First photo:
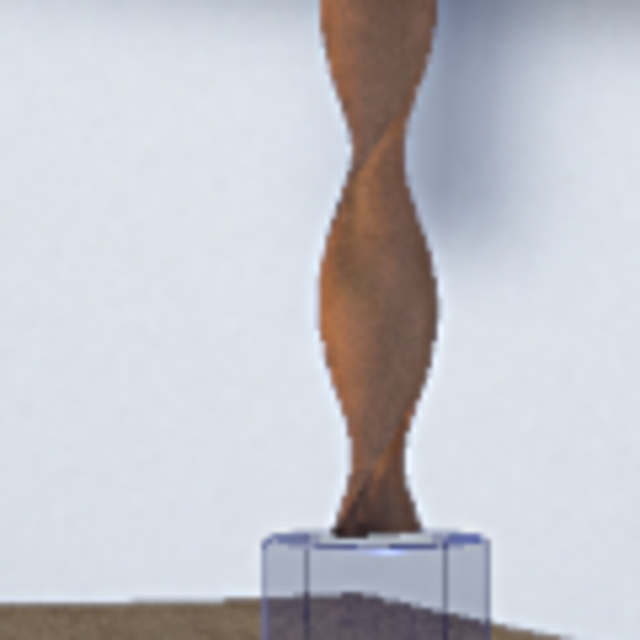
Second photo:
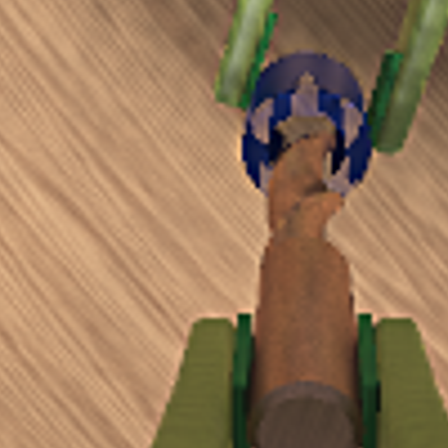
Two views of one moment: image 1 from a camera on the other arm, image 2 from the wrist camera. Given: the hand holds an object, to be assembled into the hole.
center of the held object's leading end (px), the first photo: (377, 533)
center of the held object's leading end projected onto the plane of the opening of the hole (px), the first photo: (377, 538)
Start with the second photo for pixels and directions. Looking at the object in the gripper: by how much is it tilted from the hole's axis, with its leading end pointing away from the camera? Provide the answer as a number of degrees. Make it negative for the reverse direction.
0.0
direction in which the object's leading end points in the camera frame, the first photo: [0.00, 0.96, -0.27]
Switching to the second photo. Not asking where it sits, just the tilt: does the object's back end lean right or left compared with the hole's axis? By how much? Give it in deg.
0.1° left
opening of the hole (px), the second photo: (306, 150)
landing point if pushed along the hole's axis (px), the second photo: (305, 151)
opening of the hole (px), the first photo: (376, 538)
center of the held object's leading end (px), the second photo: (305, 152)
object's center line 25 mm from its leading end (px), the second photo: (305, 211)
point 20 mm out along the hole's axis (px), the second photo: (306, 196)
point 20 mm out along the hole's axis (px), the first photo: (376, 299)
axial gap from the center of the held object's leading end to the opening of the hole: 0 mm
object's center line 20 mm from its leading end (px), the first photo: (377, 294)
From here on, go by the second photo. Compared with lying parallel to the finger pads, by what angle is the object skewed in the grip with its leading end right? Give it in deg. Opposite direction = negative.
0.1
